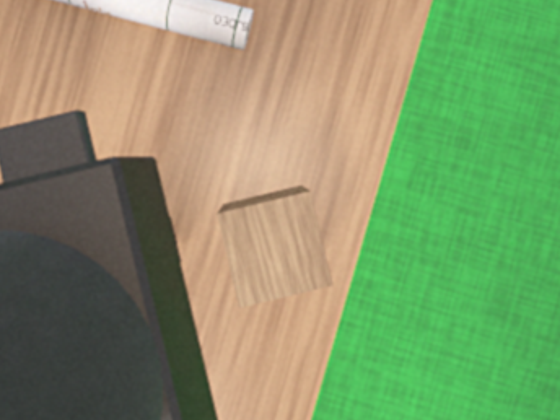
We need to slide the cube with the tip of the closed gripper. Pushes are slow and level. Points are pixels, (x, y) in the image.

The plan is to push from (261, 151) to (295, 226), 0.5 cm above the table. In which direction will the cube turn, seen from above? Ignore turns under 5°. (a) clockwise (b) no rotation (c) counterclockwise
a
